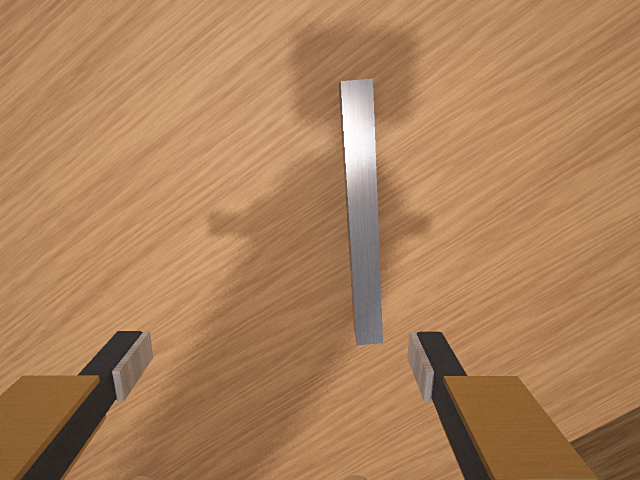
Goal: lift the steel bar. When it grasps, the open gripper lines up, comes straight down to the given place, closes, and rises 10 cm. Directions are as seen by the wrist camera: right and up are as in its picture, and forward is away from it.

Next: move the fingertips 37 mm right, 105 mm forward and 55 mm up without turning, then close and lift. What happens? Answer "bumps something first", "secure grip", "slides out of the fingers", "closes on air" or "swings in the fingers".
secure grip

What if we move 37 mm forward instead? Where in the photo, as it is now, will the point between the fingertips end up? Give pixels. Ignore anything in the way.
(289, 320)

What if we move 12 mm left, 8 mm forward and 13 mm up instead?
(246, 299)

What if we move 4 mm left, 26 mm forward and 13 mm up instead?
(276, 290)

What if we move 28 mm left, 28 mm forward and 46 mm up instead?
(214, 205)
